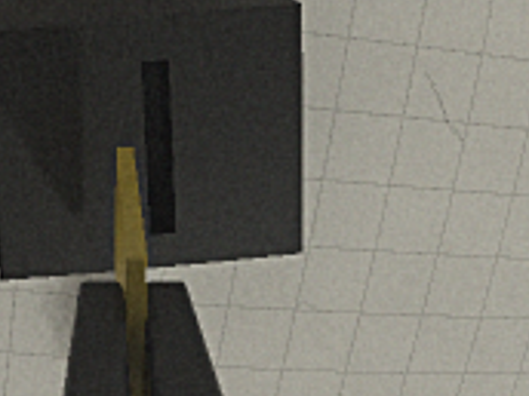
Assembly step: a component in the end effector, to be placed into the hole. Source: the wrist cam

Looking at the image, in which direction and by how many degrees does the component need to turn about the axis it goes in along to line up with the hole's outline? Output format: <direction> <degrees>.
counterclockwise 4

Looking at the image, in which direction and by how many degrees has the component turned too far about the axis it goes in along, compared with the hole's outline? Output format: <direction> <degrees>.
clockwise 4

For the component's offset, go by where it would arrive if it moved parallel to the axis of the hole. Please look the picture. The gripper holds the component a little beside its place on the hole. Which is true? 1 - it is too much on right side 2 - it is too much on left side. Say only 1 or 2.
2

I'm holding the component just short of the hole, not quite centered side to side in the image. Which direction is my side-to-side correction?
Rightward.

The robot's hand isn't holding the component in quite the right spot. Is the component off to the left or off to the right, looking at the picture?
It's off to the left.

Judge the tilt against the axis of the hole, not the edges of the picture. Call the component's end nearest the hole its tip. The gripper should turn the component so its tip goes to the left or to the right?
So the tip goes to the left.

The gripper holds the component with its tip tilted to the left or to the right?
The tip is tilted to the right.

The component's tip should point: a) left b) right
a

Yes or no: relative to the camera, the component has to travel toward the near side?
Yes
